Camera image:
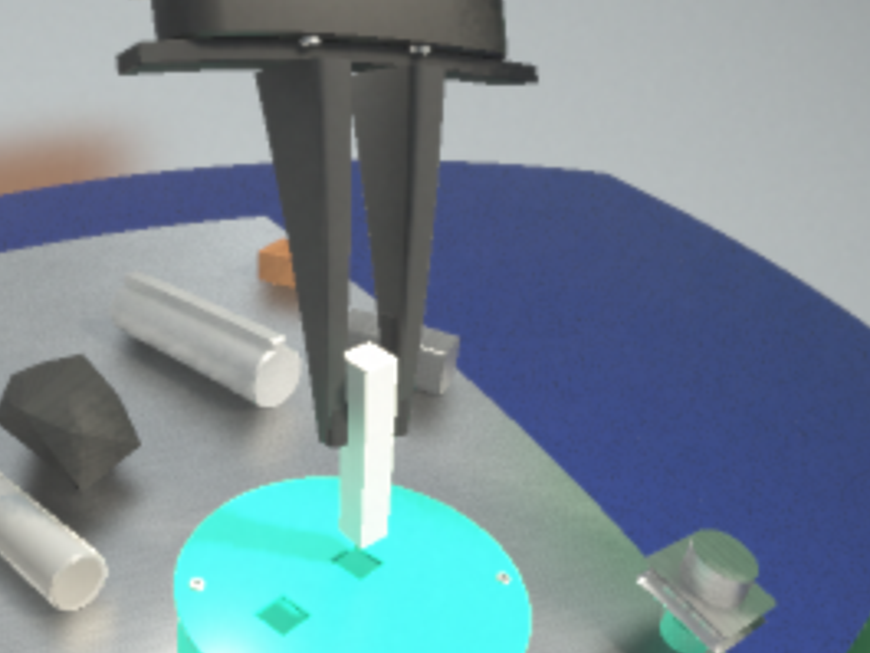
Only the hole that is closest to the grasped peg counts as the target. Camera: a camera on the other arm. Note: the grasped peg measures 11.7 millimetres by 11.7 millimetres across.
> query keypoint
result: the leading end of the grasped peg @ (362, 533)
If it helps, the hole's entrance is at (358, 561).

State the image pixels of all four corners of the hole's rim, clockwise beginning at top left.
(331, 560), (355, 543), (384, 562), (360, 579)
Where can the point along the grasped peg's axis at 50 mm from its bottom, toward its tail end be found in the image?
(367, 413)
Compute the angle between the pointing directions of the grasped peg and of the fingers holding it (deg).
17.3 deg
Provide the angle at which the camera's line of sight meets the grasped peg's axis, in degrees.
46.6 deg
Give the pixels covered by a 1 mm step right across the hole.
2.9
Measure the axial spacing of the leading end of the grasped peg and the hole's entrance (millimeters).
10.3 mm
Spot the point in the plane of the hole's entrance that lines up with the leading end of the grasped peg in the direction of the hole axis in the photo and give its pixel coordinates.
(359, 556)
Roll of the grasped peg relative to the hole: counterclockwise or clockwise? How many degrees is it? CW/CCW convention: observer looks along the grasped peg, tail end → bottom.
Unclear from this view: somewhere between 36.0 deg clockwise and 0.0 deg. A closer look or another angle would help.
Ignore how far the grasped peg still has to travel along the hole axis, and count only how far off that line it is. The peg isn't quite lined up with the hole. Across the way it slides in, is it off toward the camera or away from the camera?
away
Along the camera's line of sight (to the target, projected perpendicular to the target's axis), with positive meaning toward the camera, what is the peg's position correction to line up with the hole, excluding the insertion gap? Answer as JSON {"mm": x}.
{"mm": 2.9}
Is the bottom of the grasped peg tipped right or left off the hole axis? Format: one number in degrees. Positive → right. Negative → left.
4.0
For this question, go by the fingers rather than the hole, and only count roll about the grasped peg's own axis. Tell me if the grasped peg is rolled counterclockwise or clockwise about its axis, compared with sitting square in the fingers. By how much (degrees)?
Can't tell exactly from this view: somewhere between 2.0 deg counterclockwise and 37.0 deg counterclockwise. I'd look again from closer, or from another side.
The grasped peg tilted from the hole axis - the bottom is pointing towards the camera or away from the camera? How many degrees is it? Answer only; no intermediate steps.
Away, 5.2 deg
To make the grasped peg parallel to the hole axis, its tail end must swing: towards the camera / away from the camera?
Away
